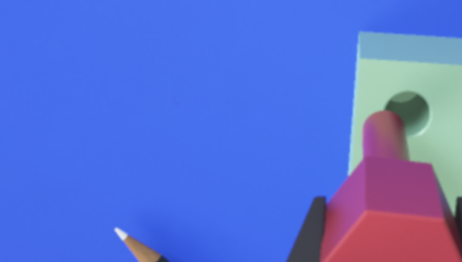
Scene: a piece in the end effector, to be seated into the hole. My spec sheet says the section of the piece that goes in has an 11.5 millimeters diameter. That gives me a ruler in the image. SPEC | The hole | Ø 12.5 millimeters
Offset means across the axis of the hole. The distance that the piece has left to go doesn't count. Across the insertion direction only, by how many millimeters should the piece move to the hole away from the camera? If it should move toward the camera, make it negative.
-1 mm

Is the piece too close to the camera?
No.

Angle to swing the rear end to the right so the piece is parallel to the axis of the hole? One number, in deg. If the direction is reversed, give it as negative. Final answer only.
0

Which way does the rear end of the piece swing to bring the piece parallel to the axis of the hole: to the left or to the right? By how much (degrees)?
0°
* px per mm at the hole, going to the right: 3.7
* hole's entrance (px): (407, 114)
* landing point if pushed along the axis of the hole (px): (382, 123)
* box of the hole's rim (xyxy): [384, 92, 430, 136]

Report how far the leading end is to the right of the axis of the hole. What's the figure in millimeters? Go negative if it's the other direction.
-7
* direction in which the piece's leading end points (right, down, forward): [0.04, -0.38, 0.92]
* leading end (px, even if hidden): (383, 129)
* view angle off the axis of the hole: 18°
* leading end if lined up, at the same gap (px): (408, 120)
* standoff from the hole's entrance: 5 mm
